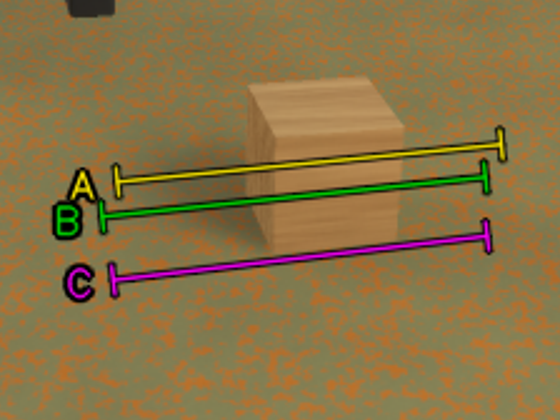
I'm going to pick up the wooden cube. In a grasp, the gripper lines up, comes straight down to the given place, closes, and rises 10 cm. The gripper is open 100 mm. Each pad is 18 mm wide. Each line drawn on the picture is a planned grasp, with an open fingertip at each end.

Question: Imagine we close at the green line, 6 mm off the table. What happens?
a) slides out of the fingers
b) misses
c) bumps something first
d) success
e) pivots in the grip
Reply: d
